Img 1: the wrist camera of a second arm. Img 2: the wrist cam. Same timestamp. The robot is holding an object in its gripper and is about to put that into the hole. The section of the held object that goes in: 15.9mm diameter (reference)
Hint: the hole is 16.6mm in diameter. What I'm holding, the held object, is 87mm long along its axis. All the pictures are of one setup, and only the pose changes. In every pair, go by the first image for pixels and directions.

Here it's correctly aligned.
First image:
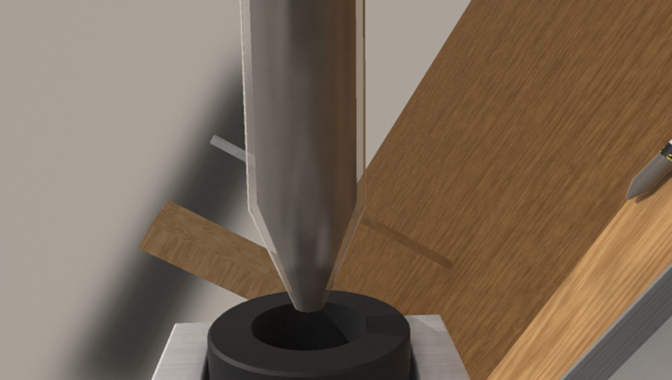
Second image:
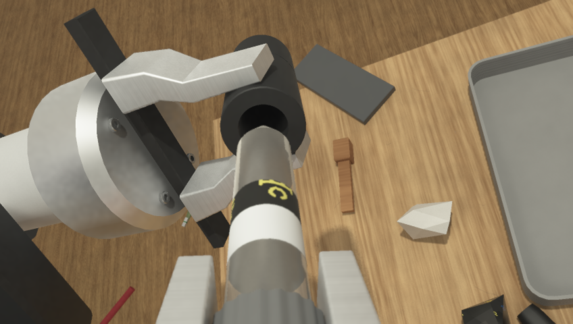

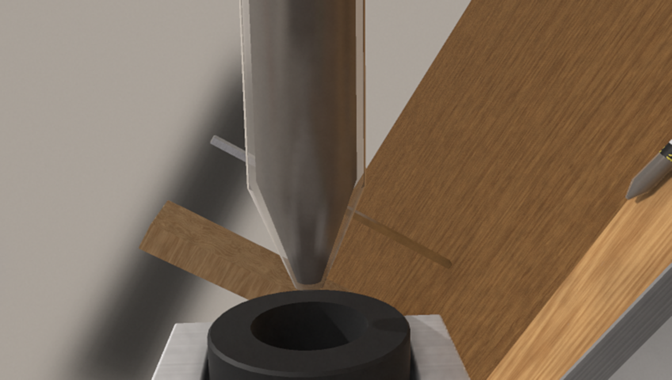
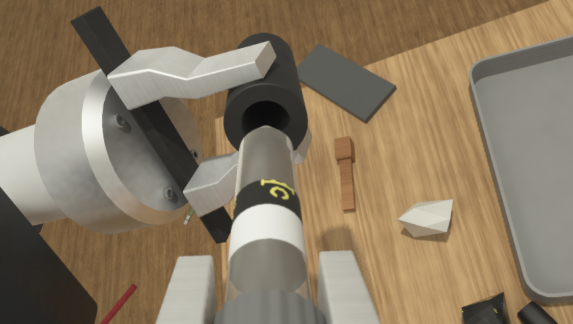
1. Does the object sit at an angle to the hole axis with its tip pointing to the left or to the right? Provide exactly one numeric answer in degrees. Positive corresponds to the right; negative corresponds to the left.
0

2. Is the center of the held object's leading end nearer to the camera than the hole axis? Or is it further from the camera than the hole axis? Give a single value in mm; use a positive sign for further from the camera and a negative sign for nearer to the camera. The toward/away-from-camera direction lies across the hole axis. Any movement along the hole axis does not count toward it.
0.0
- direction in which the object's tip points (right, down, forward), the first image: [0.01, 0.98, 0.17]

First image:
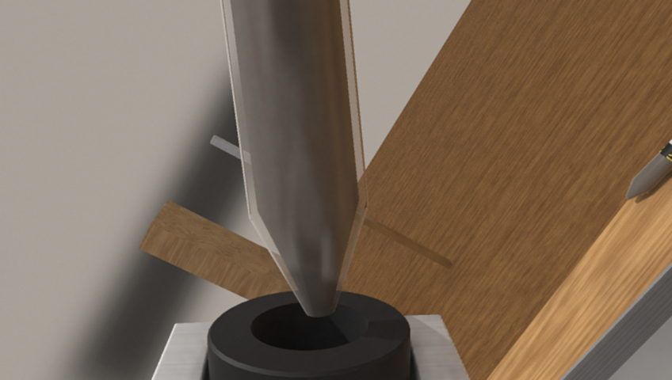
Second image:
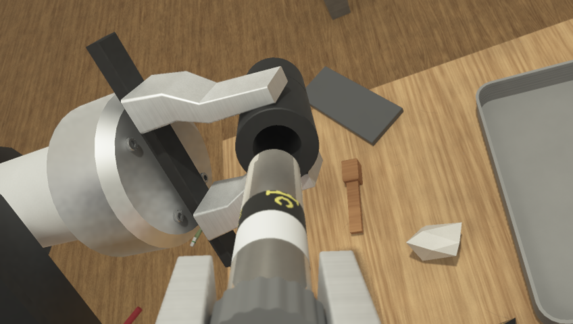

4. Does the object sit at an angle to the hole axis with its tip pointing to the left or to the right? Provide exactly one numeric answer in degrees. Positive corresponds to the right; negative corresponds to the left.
5

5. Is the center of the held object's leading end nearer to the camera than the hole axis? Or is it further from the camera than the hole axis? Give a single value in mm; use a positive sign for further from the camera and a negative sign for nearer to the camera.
-1.7
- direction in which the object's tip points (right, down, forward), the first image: [0.10, 0.98, 0.16]

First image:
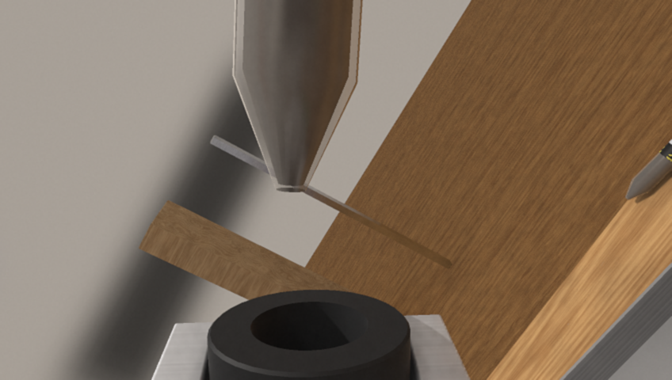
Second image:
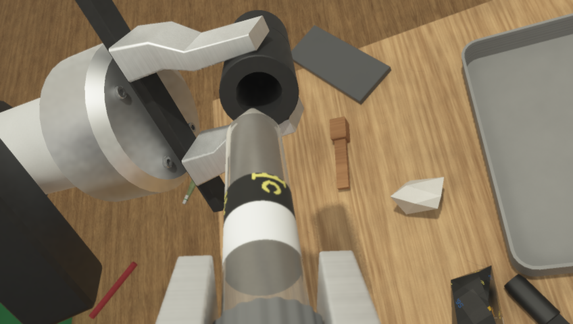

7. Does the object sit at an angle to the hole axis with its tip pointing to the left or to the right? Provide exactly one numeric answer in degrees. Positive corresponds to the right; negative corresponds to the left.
-4

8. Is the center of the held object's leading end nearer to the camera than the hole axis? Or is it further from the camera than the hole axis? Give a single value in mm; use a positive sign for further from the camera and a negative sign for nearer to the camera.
-1.4
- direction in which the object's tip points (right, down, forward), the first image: [-0.06, 0.99, 0.15]

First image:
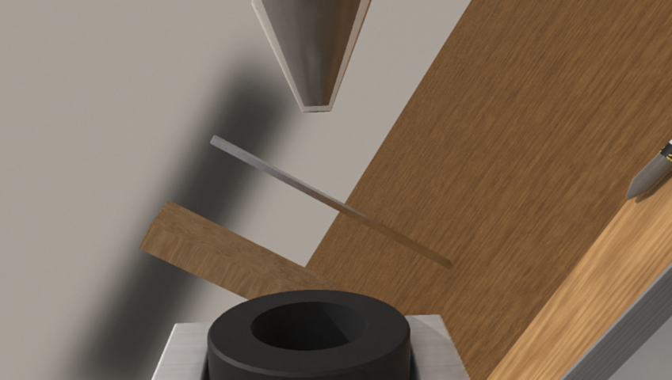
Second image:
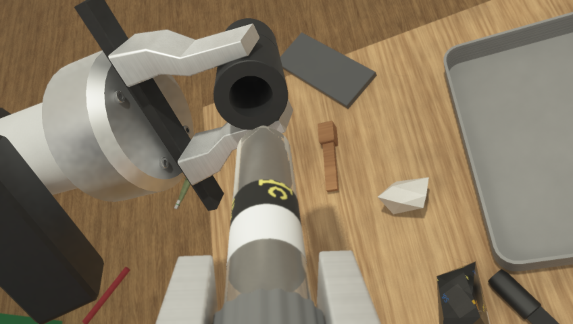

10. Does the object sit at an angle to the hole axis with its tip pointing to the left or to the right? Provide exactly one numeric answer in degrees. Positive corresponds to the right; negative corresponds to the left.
1

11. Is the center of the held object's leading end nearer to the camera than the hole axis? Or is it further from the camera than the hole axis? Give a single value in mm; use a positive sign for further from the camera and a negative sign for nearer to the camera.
3.2
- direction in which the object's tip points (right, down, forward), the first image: [0.04, 0.98, 0.19]

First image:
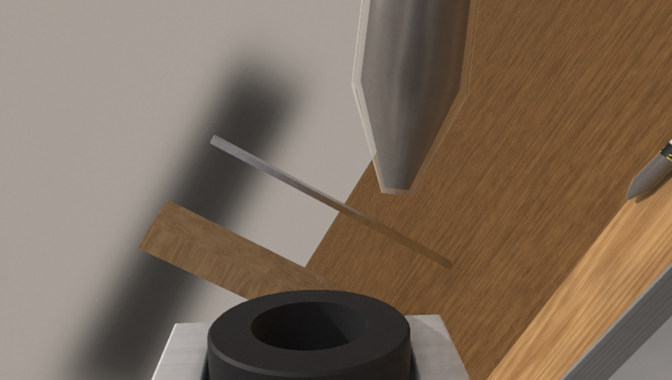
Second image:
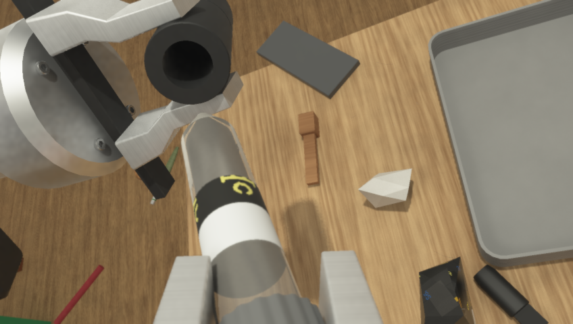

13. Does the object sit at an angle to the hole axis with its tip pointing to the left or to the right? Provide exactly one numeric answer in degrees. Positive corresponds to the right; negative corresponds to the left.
-7

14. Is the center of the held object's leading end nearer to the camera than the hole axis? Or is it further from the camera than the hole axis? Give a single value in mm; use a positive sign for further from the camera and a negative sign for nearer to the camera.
1.4
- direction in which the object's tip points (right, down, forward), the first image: [-0.12, 0.99, 0.01]
